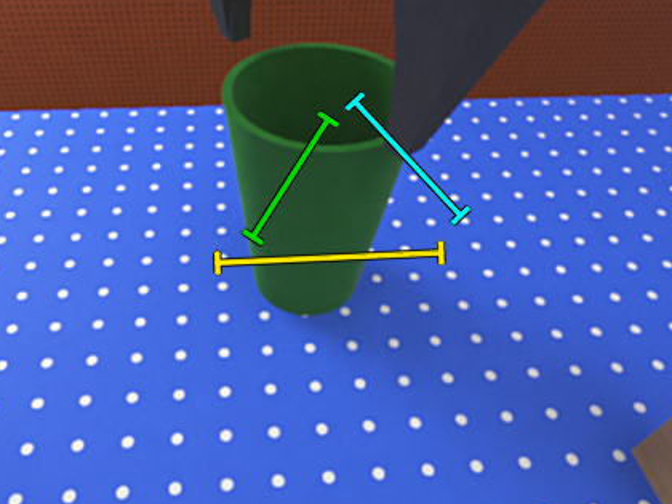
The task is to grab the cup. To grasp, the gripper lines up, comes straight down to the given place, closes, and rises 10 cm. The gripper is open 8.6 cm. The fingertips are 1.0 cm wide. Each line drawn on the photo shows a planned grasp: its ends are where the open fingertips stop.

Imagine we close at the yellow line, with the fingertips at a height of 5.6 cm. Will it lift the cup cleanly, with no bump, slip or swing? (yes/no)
no
